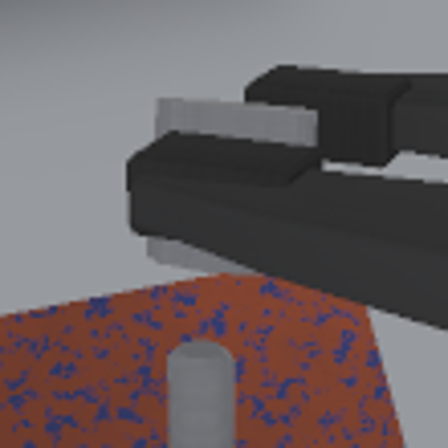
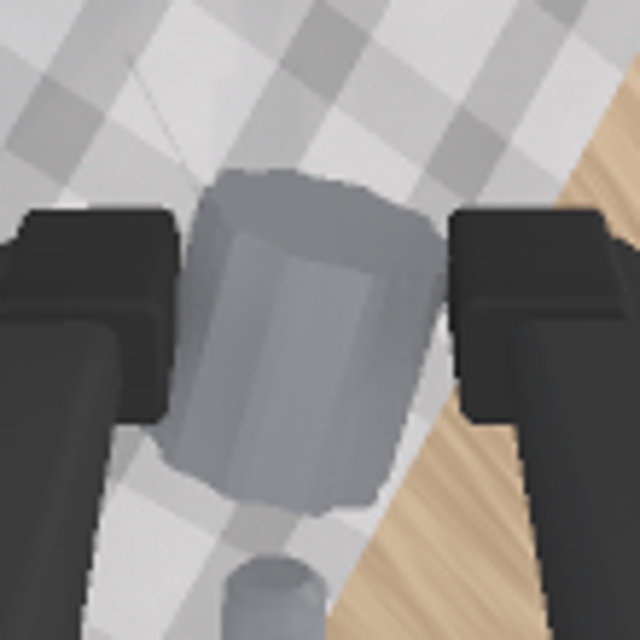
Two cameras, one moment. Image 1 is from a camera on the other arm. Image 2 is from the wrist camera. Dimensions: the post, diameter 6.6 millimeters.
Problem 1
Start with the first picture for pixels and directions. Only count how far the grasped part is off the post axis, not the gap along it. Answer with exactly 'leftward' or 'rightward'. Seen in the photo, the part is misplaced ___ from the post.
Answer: rightward
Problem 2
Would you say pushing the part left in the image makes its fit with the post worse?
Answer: No
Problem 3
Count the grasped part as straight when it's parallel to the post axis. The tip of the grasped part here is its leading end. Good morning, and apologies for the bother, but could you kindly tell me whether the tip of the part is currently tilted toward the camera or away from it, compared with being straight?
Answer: Toward
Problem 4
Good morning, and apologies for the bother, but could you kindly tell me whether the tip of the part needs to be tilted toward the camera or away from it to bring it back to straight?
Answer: Away
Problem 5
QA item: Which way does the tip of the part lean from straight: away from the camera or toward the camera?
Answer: The tip leans 13° toward the camera.
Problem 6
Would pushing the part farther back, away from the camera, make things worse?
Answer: No
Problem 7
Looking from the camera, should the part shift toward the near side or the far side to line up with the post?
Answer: Far side
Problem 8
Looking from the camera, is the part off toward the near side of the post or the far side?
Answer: Near side
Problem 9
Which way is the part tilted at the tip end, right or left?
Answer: Left
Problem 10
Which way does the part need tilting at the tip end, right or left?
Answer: Right
